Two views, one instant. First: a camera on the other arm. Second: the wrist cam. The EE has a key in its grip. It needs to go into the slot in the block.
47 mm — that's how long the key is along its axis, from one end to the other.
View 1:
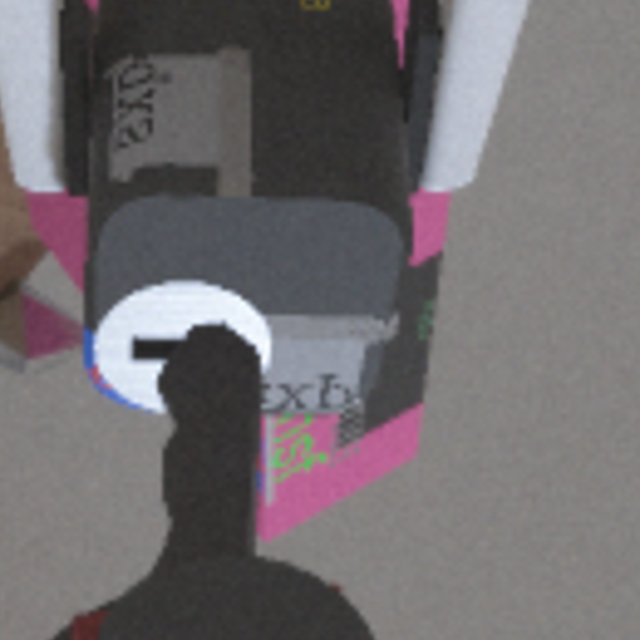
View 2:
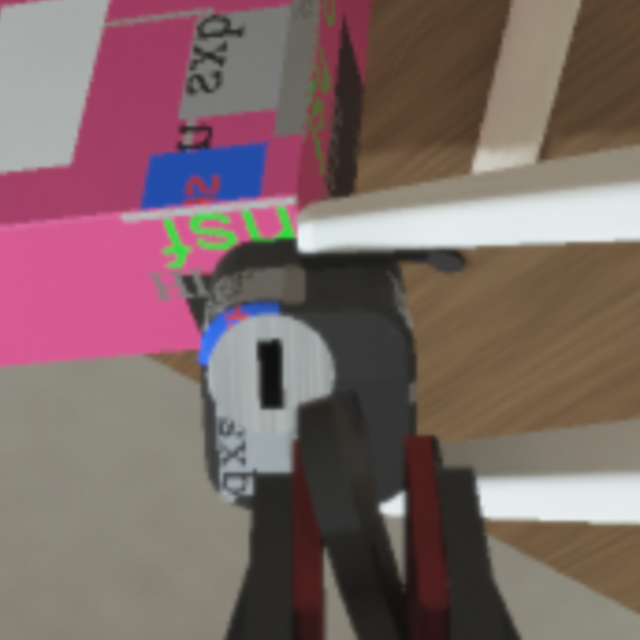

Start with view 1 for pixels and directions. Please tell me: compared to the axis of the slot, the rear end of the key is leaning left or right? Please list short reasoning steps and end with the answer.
Tip at [210, 334]
10 mm back along its center line: [203, 441]
If it were straight, that would be at [211, 441]
The difference has a component of 7.7 px left
At about 14.89 px/mm, that's 7.7 / 14.89 = 0.5 mm
Its rear end leans asin(0.5 / 10) = 3° that way, so its tip points right
Answer: left

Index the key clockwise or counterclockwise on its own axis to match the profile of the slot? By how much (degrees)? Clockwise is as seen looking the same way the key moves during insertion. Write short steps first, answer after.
Across its tip, its midline runs from [195, 336] to [225, 332]
Matched to the slot, that would run from [194, 333] to [226, 335]
So it's rolled about 16° counterclockwise
Answer: clockwise, 16°

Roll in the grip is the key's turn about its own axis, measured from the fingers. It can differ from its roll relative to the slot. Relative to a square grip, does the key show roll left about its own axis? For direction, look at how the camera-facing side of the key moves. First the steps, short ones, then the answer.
Across its tip, its midline runs from [195, 336] to [225, 332]
Square in the fingers, that would run from [194, 333] to [226, 335]
So it's rolled about 16° left
Answer: yes

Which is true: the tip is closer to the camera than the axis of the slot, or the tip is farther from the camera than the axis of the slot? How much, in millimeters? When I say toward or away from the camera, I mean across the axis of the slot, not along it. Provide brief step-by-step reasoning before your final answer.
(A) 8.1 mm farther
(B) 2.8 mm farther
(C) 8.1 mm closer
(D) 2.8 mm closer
View 1: tip at [210, 334], slot at [182, 350]
View 2: tip at [350, 407], slot at [270, 374]
Let g be the gap along the axis, d the offset away from view 1's camera, and s the offset to the right in view 1
s ≈ 2.0 mm
In view 1 it looks -1.0 mm out along the axis: 0.7 g + 0.72 d - 0.01 s = -1.0
In view 2 it looks 8.3 mm across the axis (right is positive): -0.99 d + 0.16 s = 8.3
Solving: g = 6.9 mm, d = -8.1 mm
Answer: C

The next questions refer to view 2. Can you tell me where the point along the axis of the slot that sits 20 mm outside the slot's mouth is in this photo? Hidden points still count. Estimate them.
[267, 446]

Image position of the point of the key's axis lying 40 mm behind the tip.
[359, 560]

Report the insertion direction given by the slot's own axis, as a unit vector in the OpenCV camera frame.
[-0.01, -0.40, 0.92]

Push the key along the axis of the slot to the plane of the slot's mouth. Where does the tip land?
[348, 385]

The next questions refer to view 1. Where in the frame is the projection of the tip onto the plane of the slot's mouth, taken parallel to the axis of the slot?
[210, 266]

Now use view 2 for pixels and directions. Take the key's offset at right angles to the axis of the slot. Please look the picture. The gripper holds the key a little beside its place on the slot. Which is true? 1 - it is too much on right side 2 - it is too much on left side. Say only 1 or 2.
1

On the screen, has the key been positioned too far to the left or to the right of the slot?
It has been positioned too far to the right.
